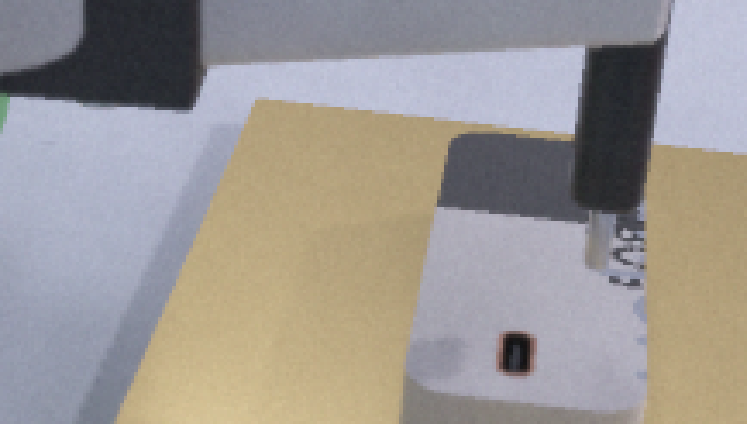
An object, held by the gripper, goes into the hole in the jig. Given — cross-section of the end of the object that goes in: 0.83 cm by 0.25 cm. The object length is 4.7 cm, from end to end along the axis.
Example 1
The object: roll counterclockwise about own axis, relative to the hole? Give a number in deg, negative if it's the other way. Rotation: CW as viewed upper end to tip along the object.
1
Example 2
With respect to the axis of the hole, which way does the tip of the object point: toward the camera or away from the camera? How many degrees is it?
0°
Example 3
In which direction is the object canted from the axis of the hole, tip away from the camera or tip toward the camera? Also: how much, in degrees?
0°
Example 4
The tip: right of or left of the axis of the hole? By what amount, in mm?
right, 6.6 mm
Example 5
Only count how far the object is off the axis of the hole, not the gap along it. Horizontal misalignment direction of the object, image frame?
right
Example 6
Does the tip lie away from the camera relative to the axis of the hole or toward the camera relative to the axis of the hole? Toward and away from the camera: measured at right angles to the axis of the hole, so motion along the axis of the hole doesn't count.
away
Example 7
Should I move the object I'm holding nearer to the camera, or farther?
I should move it nearer.
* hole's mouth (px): [516, 353]
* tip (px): [596, 254]
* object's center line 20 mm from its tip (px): [623, 61]
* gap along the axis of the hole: 8.7 mm
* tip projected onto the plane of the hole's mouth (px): [585, 331]
